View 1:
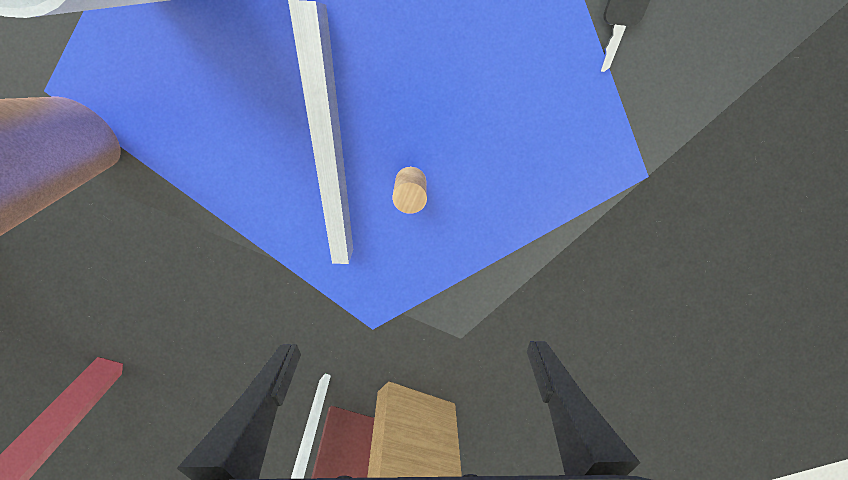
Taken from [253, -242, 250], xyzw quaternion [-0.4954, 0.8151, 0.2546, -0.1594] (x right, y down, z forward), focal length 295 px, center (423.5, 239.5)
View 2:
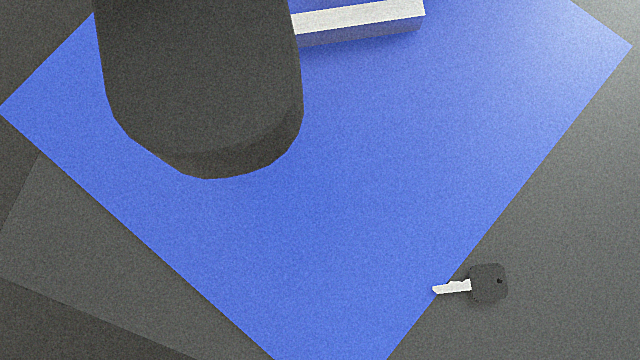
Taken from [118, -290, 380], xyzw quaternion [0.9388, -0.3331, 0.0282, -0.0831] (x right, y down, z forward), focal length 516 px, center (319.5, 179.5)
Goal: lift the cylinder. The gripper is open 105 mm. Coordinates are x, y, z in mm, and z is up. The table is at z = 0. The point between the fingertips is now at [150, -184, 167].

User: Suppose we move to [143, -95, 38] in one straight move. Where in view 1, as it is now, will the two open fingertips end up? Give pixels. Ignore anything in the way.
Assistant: [276, 256] and [391, 254]

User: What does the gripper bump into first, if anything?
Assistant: Nothing

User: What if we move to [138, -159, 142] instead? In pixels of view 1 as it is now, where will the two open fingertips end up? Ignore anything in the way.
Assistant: [293, 334] and [477, 332]

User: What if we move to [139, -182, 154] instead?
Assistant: [318, 338] and [522, 336]

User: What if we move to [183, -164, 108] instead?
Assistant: [268, 239] and [448, 237]
